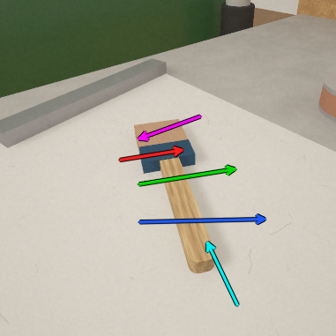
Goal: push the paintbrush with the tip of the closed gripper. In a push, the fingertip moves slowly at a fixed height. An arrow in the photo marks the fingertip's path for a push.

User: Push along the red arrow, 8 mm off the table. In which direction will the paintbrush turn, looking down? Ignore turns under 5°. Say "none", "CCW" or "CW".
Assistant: CW
